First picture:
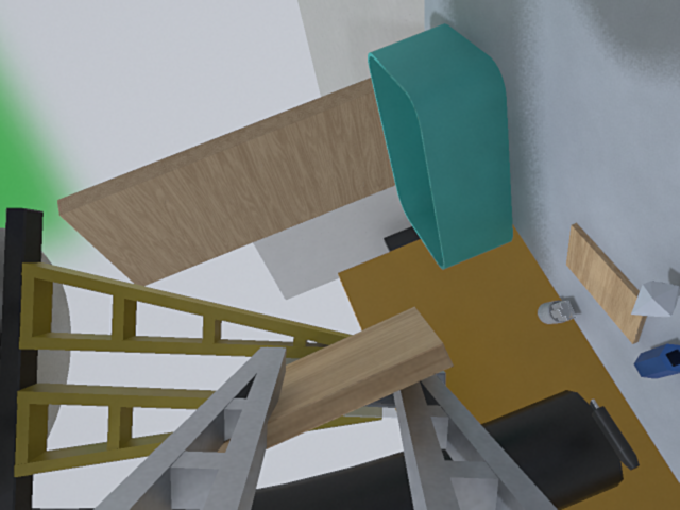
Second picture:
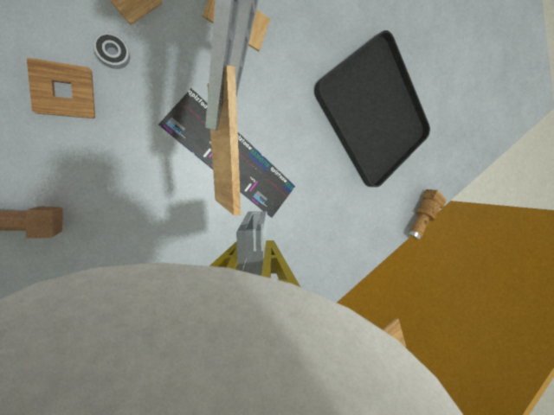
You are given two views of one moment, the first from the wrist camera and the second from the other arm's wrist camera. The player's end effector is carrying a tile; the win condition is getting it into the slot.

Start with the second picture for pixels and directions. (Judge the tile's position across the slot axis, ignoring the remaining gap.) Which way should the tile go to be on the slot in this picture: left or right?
right

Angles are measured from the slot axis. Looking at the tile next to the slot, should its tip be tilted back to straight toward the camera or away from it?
Its tip should be tilted back toward the camera.

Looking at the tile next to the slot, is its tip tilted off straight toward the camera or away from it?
Its tip is tilted off away from the camera.

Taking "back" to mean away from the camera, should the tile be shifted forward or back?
back

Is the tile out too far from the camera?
No

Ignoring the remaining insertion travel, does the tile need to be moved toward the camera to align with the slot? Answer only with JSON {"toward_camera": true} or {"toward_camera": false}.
{"toward_camera": false}
